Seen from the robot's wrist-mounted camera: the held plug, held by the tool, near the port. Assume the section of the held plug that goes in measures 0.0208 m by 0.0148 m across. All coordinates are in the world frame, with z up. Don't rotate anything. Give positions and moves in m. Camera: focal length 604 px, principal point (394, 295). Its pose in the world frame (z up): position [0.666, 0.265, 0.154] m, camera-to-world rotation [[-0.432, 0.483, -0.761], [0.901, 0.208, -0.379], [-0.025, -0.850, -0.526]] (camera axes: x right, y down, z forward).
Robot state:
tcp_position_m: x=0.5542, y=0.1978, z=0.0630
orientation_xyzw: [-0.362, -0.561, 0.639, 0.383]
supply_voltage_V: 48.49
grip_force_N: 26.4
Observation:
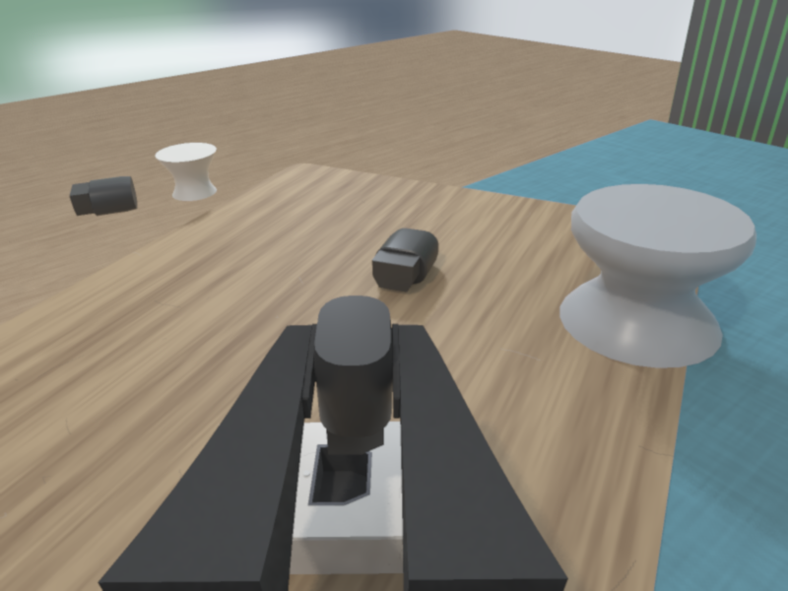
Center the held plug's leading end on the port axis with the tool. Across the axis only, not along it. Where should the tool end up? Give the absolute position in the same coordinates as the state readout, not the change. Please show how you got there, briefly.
Now at x=0.5542, y=0.1978, z=0.0630
Move by x=0.0019, y=-0.0055, z=0.0000
x: 0.5542 + 0.0019 = 0.5561
y: 0.1978 - 0.0055 = 0.1923
z: 0.0630 + 0.0000 = 0.0630
Answer: x=0.5561, y=0.1923, z=0.0630
